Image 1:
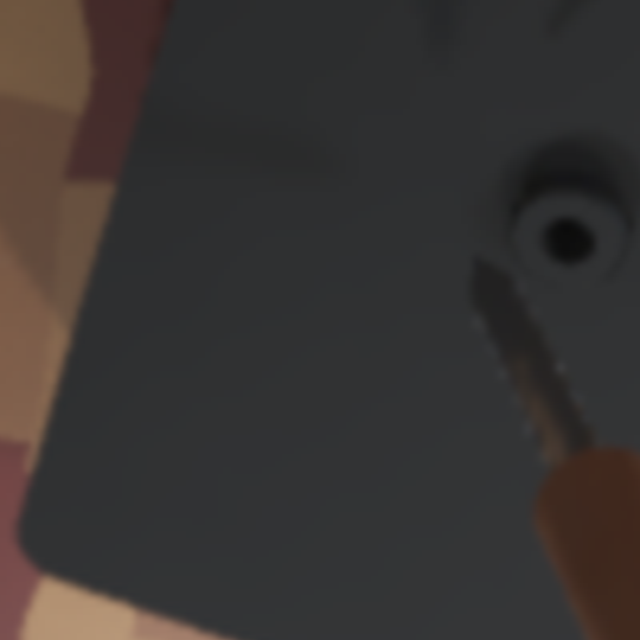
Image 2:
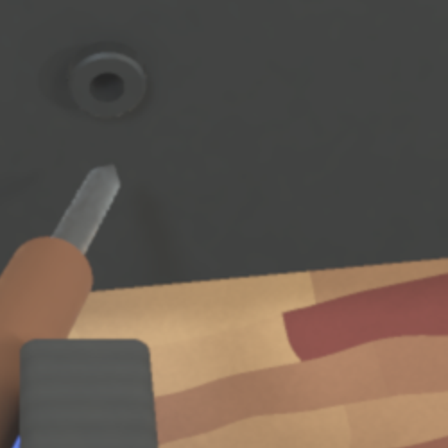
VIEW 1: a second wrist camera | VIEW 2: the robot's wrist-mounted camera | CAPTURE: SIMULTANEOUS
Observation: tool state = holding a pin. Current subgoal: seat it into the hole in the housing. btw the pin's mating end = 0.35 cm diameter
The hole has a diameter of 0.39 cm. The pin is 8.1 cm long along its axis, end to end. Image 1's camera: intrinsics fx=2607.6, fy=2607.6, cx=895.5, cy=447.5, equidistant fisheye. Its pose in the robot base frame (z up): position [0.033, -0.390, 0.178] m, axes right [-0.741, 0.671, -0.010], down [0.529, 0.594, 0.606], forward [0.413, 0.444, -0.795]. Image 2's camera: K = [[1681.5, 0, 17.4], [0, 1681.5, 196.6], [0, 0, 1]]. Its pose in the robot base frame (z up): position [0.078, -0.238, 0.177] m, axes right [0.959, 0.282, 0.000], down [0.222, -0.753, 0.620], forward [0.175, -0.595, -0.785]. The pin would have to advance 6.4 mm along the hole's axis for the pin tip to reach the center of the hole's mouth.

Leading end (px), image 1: (477, 259)
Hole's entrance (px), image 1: (567, 241)
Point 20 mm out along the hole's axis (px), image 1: (532, 413)
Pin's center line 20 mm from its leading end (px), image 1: (553, 412)
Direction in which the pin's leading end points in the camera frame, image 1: [-0.36, -0.52, 0.77]
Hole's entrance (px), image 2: (107, 87)
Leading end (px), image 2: (111, 166)
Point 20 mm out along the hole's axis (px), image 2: (115, 202)
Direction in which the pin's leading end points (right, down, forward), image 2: [0.24, -0.35, 0.91]
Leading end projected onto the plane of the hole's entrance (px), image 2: (109, 131)
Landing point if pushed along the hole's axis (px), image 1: (490, 208)
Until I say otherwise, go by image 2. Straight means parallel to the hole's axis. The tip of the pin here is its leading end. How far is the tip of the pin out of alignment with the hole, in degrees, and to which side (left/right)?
12 degrees, right
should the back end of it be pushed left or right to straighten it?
right
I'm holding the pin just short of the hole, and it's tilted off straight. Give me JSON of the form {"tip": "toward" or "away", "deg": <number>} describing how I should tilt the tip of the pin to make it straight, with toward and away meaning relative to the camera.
{"tip": "toward", "deg": 18}
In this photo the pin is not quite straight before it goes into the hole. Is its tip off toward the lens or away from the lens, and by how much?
Away from the lens, 18°
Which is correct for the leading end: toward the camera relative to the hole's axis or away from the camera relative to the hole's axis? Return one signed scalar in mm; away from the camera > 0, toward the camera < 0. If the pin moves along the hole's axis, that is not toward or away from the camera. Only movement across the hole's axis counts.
+5.9
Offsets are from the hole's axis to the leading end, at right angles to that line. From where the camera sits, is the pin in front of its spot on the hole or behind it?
behind
